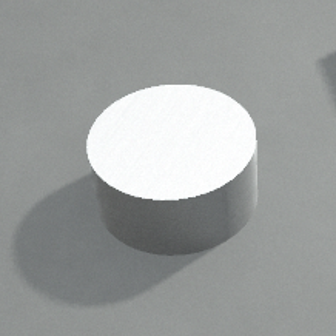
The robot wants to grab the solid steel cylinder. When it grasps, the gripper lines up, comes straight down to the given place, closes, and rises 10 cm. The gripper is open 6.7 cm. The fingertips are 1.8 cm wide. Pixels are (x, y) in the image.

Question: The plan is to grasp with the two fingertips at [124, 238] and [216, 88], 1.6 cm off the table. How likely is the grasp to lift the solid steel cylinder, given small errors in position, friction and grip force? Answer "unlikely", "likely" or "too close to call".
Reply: likely
